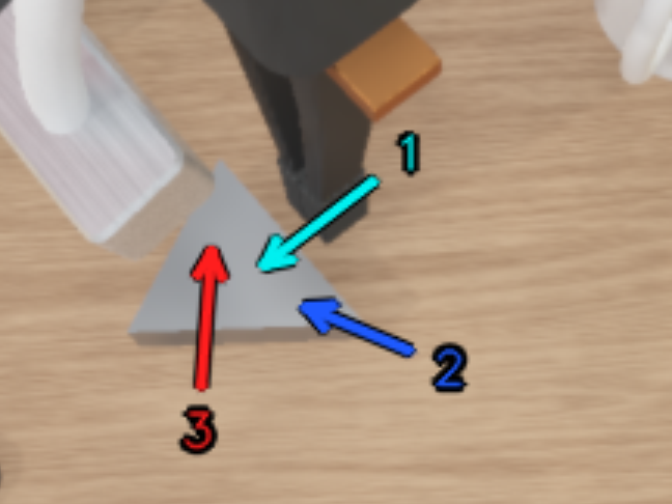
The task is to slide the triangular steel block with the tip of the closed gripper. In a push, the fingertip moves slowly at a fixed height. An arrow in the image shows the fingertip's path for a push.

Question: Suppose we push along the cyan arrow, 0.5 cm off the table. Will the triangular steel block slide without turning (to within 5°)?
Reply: Yes.
